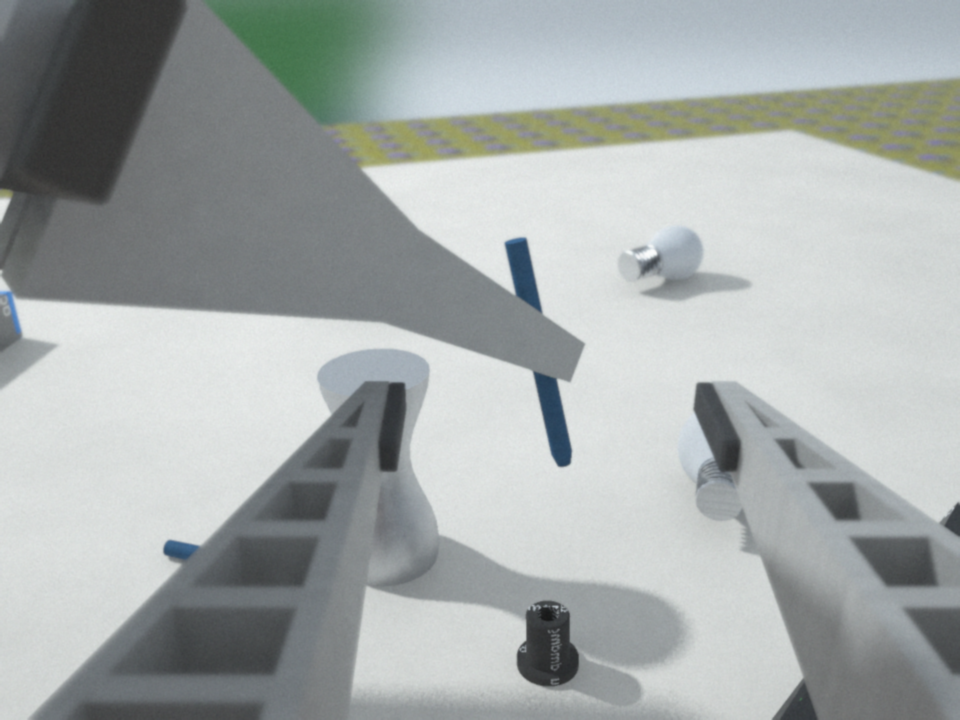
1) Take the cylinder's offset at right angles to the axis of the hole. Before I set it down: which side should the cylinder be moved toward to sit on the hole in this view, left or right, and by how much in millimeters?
Left, 2.9 millimeters

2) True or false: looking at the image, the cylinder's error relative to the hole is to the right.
True

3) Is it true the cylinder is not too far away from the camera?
No

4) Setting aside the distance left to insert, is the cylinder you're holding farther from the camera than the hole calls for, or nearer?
Farther

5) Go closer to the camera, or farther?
Closer.

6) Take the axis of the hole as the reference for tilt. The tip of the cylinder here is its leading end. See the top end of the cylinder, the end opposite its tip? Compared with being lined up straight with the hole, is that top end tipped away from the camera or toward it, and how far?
Away from the camera, 4.6 degrees.

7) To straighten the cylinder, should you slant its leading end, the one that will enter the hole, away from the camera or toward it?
away

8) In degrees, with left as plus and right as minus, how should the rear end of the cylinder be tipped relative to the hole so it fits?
-11.7°
